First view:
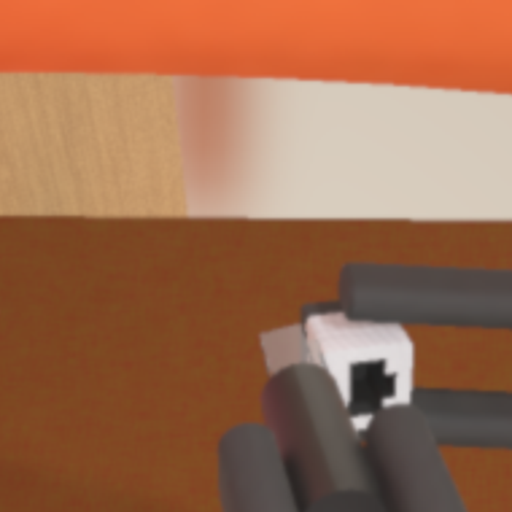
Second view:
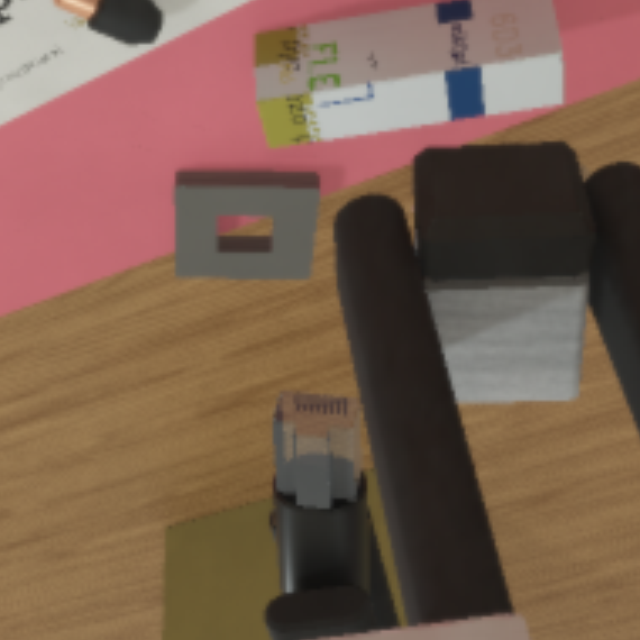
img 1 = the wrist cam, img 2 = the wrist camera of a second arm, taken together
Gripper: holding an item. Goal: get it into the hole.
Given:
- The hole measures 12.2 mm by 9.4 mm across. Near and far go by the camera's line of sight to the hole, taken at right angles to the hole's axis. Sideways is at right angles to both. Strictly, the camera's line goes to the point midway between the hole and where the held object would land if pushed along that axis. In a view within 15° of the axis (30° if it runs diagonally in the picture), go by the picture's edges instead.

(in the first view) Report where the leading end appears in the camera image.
(285, 360)
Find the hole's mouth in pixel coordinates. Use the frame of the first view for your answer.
(366, 388)
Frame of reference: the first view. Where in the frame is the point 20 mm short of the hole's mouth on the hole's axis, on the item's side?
(393, 440)
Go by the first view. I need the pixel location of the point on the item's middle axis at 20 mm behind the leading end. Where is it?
(305, 419)
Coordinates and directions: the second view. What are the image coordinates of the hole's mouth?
(493, 352)
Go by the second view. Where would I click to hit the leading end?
(316, 408)
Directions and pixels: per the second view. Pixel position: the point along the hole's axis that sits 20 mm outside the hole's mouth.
(487, 474)
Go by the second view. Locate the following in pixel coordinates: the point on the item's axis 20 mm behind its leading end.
(320, 503)
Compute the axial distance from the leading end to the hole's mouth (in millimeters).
26.6
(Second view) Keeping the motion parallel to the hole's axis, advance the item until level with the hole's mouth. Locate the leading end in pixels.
(306, 256)
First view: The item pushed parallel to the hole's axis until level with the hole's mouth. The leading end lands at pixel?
(258, 294)
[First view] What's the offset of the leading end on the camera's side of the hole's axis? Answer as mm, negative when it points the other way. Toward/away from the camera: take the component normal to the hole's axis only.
28.3
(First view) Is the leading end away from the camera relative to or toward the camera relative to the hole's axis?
Toward
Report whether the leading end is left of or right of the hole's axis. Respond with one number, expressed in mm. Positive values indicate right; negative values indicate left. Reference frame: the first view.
-10.6
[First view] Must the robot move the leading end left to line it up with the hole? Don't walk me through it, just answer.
No
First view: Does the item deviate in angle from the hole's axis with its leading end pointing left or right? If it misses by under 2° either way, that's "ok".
ok
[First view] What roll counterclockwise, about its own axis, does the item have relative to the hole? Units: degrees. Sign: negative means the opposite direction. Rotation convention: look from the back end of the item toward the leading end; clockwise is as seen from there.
9
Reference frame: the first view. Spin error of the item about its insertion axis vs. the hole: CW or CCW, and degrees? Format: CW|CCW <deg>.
CCW 9
